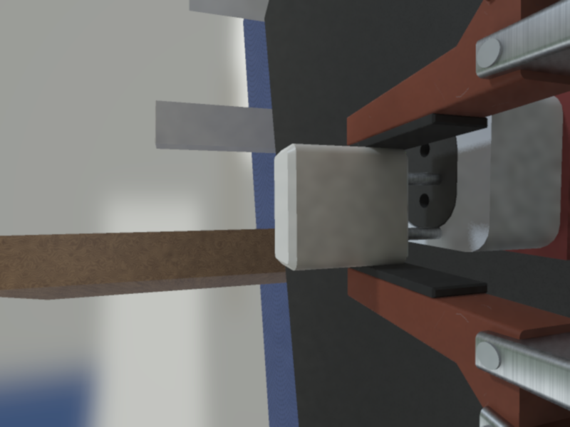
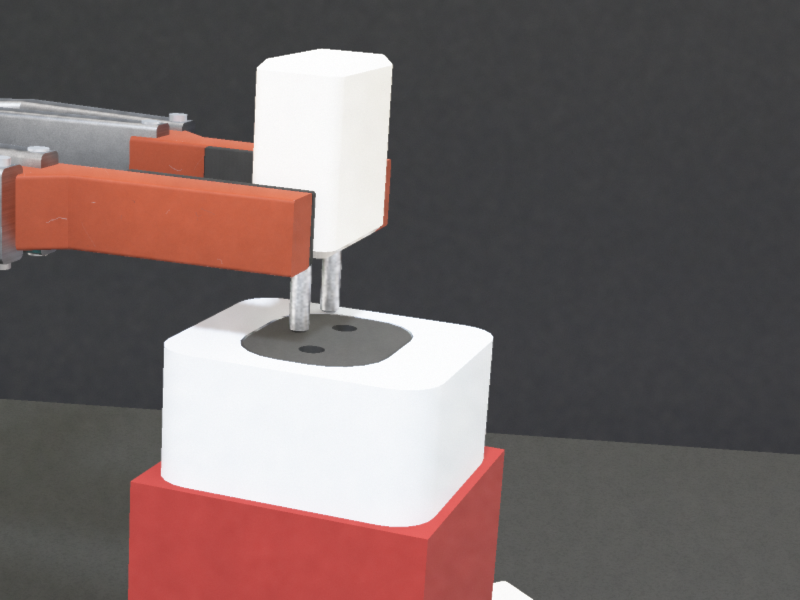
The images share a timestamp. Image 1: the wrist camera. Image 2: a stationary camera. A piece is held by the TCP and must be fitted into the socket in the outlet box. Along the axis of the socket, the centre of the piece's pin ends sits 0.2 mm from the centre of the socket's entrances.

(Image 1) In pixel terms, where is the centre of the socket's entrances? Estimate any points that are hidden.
[424, 175]
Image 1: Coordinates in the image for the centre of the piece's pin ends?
[438, 206]
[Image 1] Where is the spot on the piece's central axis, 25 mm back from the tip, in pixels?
[376, 206]
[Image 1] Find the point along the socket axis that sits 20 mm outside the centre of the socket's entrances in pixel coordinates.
[377, 174]
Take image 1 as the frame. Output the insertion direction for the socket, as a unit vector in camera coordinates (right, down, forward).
[0.96, -0.01, 0.28]
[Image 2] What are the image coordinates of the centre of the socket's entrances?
[328, 338]
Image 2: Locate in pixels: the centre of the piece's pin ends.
[314, 320]
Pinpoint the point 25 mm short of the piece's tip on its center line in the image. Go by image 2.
[320, 209]
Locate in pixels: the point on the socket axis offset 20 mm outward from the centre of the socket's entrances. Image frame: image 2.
[333, 246]
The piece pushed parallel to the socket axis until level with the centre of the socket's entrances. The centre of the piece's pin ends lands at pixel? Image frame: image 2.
[314, 321]
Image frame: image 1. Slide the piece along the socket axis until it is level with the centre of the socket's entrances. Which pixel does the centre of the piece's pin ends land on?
[439, 206]
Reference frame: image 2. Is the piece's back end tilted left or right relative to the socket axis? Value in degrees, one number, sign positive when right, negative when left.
0
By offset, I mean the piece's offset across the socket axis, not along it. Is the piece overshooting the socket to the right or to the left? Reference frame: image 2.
left
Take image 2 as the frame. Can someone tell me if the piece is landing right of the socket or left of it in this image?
It's landing left of it.
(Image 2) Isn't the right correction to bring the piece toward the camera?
Yes
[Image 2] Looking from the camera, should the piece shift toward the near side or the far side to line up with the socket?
Near side
